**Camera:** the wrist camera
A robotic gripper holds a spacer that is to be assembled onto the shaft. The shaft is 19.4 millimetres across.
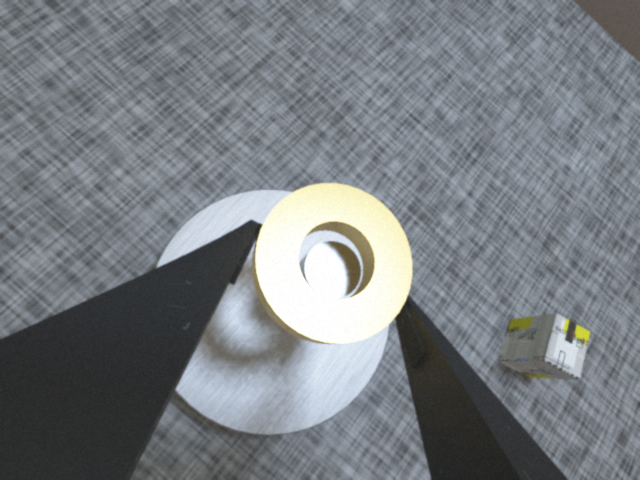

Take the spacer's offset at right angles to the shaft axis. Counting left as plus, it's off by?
4.6 mm

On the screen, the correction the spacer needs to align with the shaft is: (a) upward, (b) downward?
(a) upward

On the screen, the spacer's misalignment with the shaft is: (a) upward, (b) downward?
(b) downward
